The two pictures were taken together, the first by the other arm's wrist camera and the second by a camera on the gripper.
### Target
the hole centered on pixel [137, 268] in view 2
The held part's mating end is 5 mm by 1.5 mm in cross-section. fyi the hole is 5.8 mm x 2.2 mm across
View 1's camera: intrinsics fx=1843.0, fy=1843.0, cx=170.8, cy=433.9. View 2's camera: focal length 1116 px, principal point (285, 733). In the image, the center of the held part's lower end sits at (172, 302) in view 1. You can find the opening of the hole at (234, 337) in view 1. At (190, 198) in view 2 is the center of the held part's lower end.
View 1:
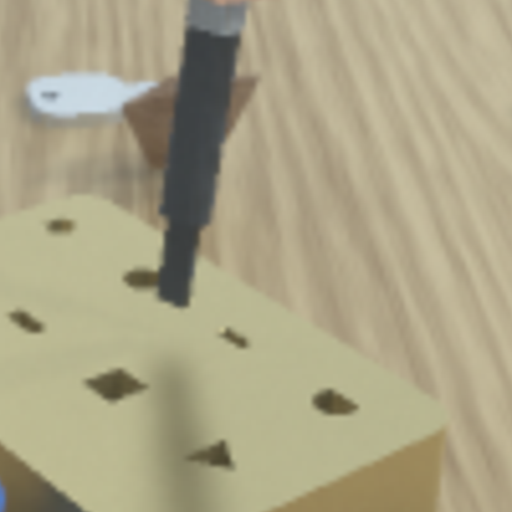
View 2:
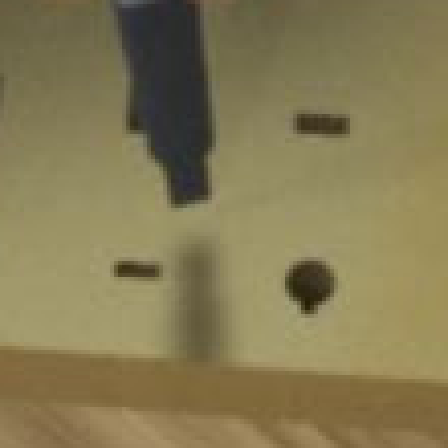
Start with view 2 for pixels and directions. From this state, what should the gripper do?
Swing the held part's tail end 2 deg to the right and 8 deg away from the viewer, pivoting on its lower end. Twist it 20 deg clockwise, as seen from its tail end. Shift the held part 7.8 mm to the left and 5.1 mm toward the viewer. Then push it straight in.
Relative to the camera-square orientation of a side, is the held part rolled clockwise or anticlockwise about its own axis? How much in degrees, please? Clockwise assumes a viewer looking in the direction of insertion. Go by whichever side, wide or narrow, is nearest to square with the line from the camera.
anticlockwise, 6 deg
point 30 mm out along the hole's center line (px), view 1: (242, 151)
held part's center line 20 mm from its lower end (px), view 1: (191, 174)
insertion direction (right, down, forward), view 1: [-0.02, 0.83, 0.56]
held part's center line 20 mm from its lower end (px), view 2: (174, 107)
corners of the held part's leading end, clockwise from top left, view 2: (169, 198), (208, 187), (211, 198), (172, 209)
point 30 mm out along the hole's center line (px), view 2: (104, 102)
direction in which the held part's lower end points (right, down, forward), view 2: [0.00, 0.00, 1.00]
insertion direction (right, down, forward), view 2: [-0.02, 0.14, 0.99]
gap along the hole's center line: 5.3 mm
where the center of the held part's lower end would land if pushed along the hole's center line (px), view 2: (193, 223)
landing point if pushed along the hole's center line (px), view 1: (171, 333)
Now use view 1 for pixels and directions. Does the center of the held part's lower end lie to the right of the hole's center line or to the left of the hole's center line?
left
